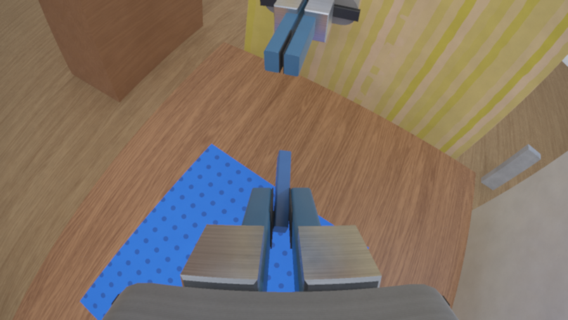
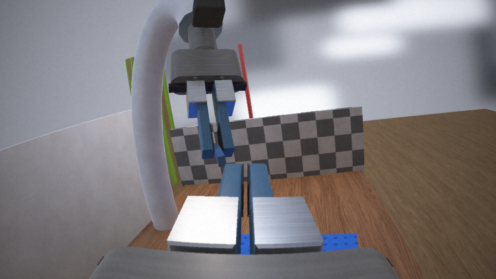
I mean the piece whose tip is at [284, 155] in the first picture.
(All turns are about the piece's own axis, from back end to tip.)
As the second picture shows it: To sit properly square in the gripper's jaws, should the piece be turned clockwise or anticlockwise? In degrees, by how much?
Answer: Clockwise, 9°
